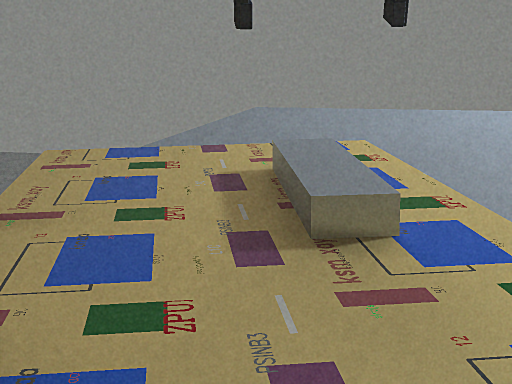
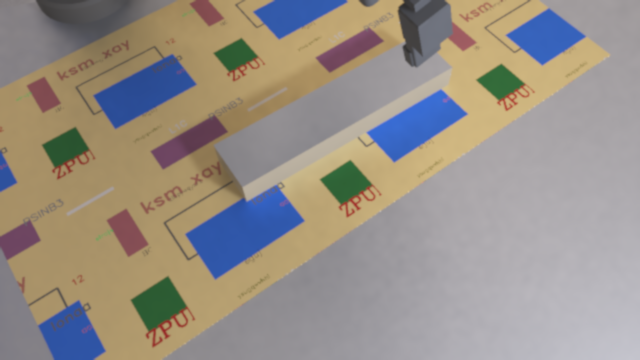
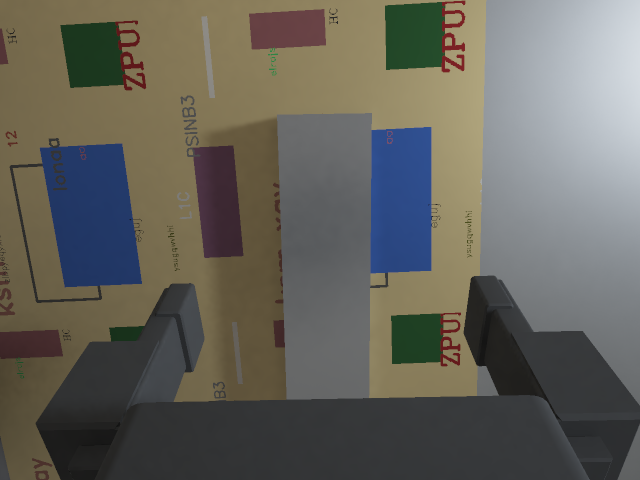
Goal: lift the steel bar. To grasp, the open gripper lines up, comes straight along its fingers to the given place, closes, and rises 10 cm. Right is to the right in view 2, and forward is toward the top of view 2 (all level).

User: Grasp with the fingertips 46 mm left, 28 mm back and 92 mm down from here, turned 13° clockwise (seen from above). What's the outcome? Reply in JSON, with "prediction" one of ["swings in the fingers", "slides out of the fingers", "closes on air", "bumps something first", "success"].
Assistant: {"prediction": "swings in the fingers"}
